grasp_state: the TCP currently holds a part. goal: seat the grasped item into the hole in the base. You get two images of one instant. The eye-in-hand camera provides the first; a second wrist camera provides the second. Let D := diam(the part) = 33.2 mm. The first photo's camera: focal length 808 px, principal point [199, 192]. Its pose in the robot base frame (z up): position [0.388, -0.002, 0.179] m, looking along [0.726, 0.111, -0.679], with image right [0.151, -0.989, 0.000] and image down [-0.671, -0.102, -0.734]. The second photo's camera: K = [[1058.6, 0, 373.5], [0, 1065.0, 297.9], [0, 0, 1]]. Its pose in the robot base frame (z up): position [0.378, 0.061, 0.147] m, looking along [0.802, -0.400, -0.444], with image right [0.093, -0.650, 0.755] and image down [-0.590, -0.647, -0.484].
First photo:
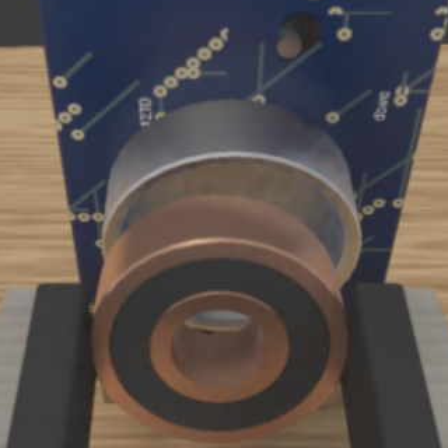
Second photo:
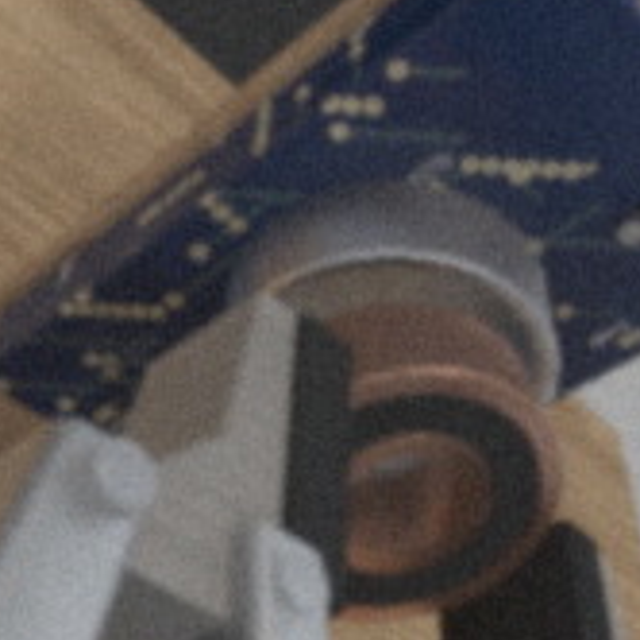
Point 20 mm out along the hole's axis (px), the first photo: [235, 365]
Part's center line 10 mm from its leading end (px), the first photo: [219, 344]
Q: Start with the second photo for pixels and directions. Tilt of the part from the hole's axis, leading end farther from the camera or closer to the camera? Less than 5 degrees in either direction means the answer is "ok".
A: Farther
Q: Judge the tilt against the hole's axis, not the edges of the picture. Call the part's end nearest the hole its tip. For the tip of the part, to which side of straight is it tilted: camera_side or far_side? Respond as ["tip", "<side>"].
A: ["tip", "far_side"]
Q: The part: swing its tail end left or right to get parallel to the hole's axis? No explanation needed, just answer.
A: Left
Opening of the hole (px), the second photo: [389, 382]
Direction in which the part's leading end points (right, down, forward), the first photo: [0.00, -0.48, 0.88]
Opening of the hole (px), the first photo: [231, 253]
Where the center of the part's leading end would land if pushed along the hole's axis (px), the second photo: [380, 370]
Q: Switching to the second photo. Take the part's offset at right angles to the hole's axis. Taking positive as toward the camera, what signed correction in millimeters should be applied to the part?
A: -2.0 mm
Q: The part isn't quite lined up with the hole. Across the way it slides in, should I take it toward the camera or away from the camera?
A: away
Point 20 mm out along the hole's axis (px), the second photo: [392, 531]
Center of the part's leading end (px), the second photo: [381, 434]
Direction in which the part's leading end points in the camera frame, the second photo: [-0.19, -0.54, 0.82]
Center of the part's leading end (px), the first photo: [217, 298]
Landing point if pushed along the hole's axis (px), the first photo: [216, 250]
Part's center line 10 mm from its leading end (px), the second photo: [401, 500]
